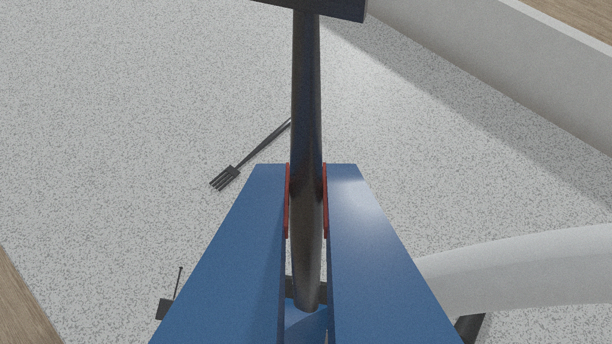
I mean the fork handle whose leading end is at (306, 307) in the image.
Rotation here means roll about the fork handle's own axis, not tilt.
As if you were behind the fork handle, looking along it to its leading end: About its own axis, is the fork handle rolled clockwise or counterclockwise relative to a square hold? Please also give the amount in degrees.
19° clockwise

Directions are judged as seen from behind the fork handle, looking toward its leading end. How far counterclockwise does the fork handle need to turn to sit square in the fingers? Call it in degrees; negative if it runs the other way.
+19

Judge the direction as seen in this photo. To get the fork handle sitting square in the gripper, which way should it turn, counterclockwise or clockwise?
Counterclockwise
